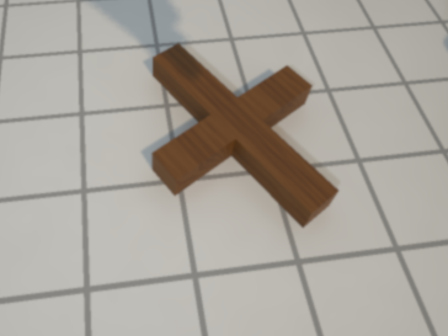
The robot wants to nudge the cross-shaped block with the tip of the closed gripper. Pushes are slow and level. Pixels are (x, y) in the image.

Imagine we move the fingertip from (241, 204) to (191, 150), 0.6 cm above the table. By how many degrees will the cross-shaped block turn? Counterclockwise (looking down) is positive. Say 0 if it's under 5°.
-19
